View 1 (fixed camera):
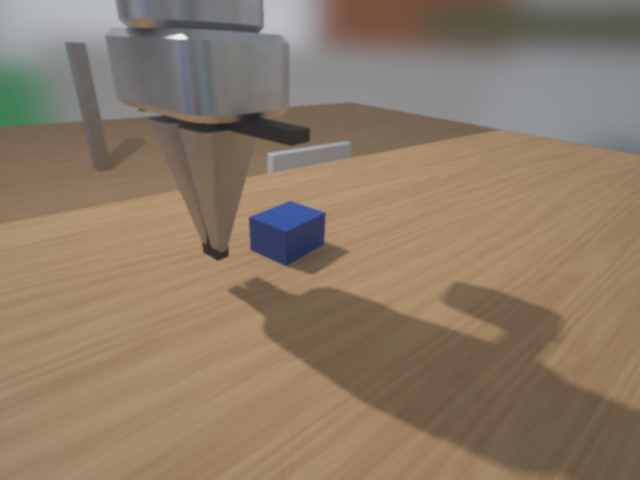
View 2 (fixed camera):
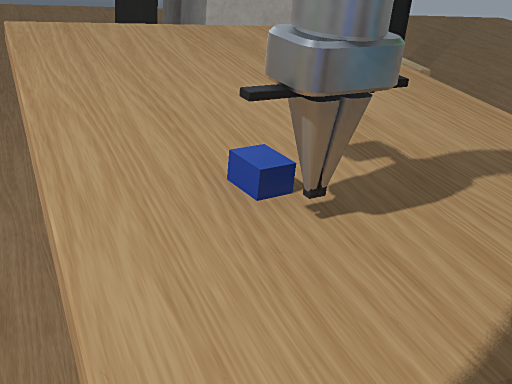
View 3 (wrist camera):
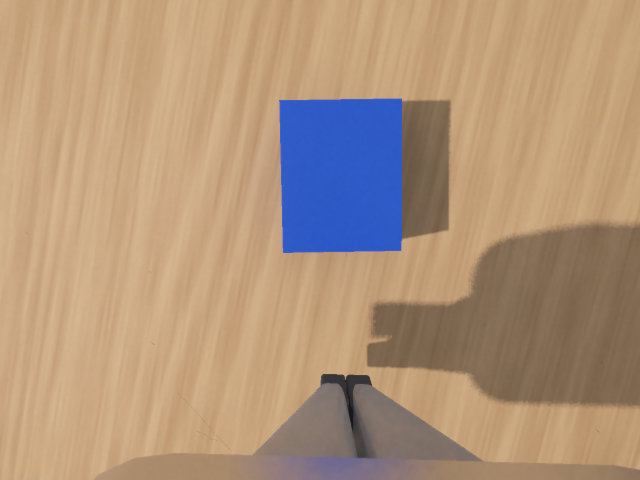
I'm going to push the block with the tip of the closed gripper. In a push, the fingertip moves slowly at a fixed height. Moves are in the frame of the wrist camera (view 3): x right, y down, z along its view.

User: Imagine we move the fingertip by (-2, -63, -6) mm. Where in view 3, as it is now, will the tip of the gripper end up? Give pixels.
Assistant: (340, 180)

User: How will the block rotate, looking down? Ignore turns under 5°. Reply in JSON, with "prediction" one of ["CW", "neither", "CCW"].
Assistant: {"prediction": "neither"}
